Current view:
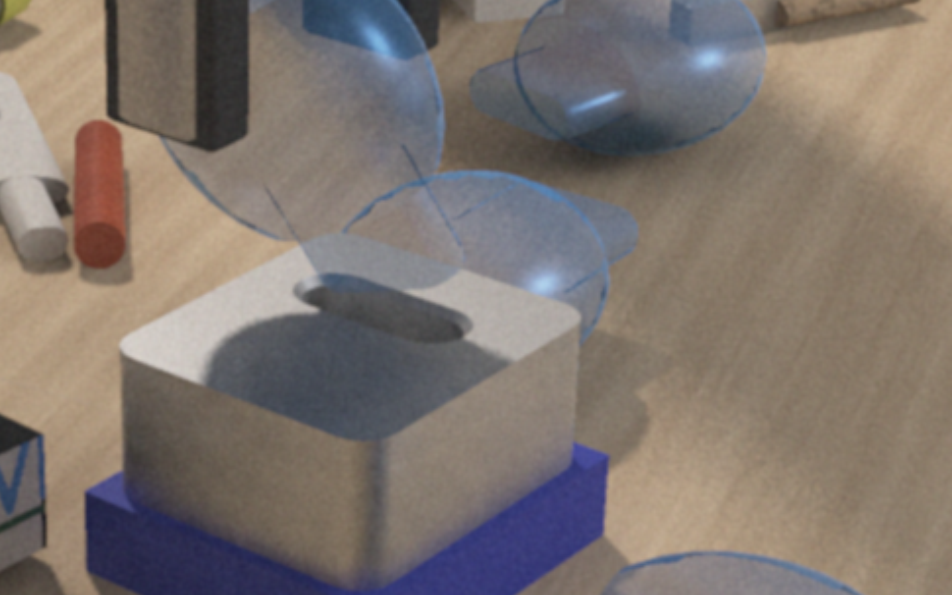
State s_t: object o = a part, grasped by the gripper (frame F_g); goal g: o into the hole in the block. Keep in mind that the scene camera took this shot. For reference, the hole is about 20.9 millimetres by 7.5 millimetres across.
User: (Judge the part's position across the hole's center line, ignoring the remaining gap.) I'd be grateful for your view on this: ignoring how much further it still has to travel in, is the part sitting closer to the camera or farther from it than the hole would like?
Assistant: closer

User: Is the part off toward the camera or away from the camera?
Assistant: toward the camera

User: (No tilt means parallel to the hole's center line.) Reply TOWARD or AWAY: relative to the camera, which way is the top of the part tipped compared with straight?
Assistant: TOWARD

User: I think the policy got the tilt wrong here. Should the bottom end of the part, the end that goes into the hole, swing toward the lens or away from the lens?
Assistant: toward

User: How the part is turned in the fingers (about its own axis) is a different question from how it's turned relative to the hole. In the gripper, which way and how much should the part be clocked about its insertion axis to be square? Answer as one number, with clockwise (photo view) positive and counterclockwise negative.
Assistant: -4°

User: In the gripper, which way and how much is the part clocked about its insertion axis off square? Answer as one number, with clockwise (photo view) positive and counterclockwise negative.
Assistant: 4°

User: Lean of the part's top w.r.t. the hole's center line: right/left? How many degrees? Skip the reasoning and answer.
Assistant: left, 28°

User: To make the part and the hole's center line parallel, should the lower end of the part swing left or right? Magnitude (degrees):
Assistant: left, 28°
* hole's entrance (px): (381, 307)
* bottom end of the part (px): (396, 273)
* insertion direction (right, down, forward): [0.03, 0.88, 0.47]
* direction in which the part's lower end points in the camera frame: [0.51, 0.76, 0.42]
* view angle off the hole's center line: 64°
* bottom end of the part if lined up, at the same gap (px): (382, 268)
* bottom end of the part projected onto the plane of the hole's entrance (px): (395, 311)
